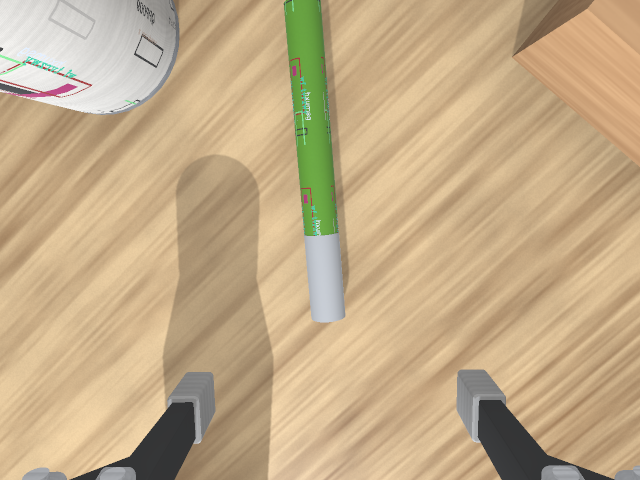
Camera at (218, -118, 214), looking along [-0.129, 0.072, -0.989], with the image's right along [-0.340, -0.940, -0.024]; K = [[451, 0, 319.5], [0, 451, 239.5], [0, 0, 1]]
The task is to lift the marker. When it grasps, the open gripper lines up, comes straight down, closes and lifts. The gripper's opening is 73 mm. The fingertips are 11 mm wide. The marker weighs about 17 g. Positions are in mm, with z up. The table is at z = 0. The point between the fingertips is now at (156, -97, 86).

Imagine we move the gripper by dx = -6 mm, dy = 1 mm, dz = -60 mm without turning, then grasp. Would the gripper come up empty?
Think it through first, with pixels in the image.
Open fingertips: (252, 339) and (419, 337)
Their height above the table: 26 mm
Way in: clear.
Between the pads: nothing. They close 10 mm short of it.
Answer: Yes.

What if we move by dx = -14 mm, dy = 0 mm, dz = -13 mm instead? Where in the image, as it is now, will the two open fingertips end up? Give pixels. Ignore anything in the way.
(239, 410) and (458, 408)

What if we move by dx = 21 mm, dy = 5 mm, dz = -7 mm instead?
(182, 328) and (415, 325)
